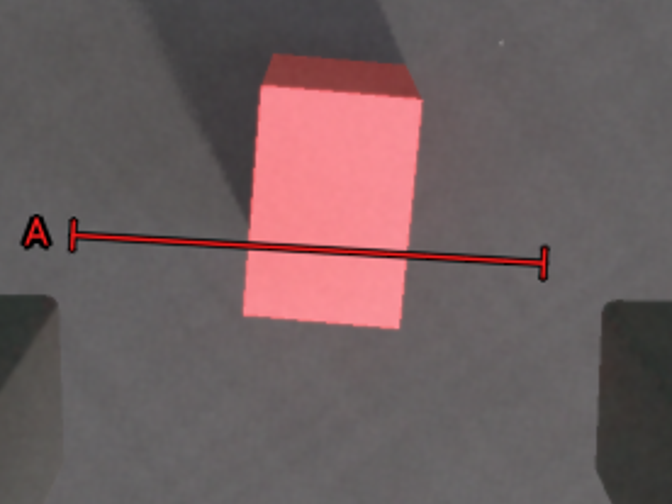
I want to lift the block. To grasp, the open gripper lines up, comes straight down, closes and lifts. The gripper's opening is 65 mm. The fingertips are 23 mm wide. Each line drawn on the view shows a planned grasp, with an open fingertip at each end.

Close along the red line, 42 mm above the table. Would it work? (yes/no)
no
